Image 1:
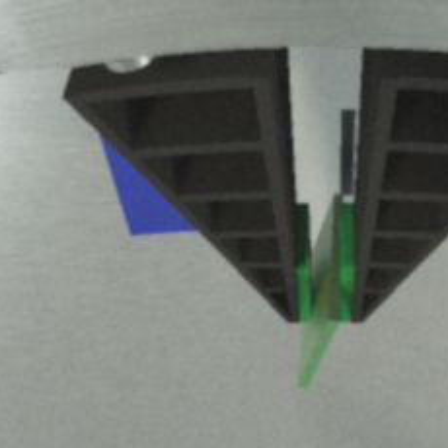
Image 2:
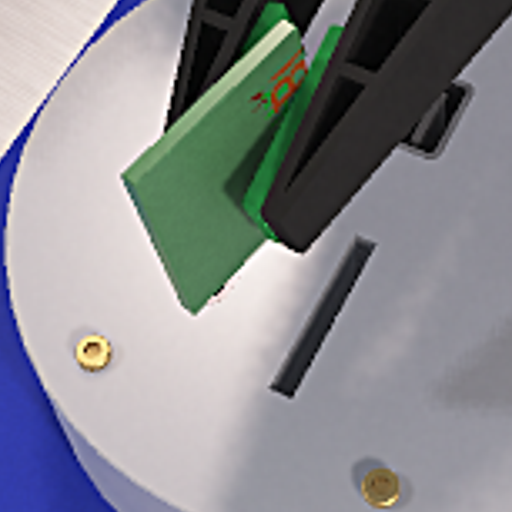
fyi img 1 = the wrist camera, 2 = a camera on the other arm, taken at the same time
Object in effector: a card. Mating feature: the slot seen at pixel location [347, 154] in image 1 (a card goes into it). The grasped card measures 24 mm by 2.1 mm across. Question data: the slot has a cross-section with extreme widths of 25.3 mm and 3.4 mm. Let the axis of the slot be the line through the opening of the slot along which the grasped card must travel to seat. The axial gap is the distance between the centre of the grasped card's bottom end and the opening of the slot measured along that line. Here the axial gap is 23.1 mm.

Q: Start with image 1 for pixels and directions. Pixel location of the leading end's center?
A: (323, 232)
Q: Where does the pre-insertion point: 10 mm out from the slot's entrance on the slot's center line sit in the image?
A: (348, 179)
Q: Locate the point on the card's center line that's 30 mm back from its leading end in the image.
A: (317, 348)
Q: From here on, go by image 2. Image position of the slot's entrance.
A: (324, 313)
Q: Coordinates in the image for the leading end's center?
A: (257, 239)
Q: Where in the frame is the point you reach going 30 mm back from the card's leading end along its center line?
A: (214, 109)
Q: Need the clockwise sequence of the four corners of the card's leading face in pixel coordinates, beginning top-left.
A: (318, 166), (330, 175), (194, 316), (181, 306)
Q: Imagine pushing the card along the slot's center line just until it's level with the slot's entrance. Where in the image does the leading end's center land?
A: (271, 325)
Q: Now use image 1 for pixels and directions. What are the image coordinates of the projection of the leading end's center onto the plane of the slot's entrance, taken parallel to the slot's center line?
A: (324, 170)
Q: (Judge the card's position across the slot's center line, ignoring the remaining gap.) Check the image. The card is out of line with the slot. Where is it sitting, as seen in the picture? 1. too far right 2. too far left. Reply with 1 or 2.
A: 2
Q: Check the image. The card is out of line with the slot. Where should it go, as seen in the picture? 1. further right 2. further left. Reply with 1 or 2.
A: 1
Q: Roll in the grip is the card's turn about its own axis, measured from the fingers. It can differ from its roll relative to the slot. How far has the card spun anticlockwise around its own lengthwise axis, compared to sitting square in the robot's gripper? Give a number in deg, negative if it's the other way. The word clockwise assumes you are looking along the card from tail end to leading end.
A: -14.6
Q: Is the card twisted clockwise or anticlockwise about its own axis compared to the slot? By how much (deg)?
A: Clockwise, 15.2 degrees
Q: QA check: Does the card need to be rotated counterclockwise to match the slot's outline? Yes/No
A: Yes
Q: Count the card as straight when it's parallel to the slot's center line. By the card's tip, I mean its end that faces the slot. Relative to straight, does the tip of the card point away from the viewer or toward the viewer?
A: toward
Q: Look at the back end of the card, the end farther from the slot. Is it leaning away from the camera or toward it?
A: Away
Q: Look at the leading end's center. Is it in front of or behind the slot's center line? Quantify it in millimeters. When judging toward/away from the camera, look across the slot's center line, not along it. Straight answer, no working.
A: Behind, 4.5 mm
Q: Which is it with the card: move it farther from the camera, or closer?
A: Move it closer to the camera, 4.5 mm.
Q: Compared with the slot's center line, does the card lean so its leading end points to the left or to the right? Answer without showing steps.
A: Right
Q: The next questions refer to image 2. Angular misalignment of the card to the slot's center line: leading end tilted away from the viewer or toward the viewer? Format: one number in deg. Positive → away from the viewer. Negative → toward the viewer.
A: 2.6
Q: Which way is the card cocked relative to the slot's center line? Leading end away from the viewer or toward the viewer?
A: Away
